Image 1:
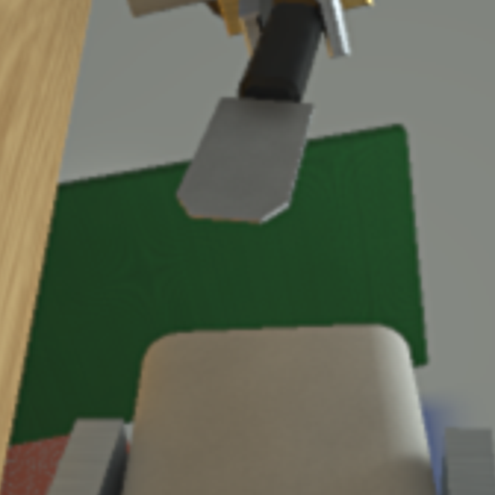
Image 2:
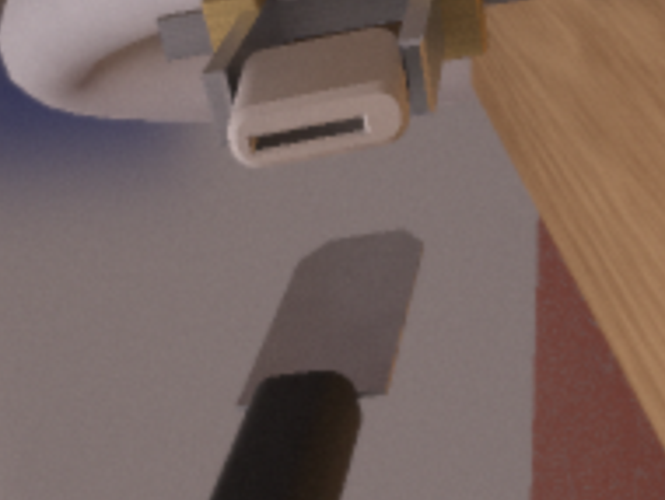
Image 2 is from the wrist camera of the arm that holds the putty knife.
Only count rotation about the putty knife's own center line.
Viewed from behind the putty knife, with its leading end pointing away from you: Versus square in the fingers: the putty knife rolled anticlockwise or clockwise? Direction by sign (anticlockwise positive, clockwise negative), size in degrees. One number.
+14
